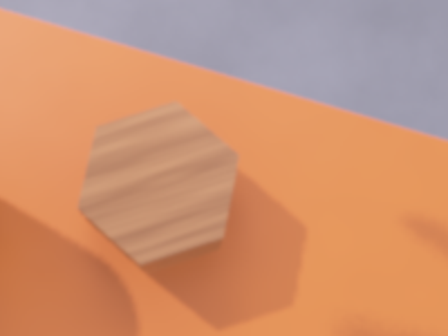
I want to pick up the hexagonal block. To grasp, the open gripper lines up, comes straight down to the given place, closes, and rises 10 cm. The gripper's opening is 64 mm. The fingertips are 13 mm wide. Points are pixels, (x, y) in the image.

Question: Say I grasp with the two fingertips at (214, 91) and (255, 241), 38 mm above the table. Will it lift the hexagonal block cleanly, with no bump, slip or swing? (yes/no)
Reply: no
